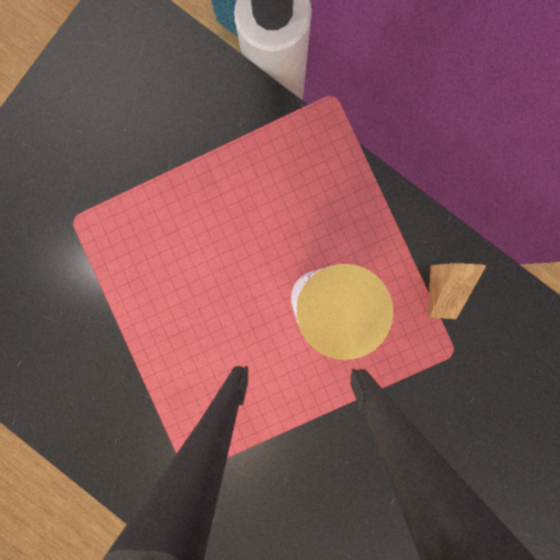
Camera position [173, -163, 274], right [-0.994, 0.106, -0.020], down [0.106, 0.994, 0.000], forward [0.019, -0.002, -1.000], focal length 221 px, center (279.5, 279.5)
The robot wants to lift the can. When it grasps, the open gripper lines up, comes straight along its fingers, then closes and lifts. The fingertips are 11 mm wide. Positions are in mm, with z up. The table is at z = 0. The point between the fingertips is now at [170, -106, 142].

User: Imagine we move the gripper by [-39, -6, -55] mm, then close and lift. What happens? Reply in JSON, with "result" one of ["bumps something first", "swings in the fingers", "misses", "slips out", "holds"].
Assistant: {"result": "bumps something first"}
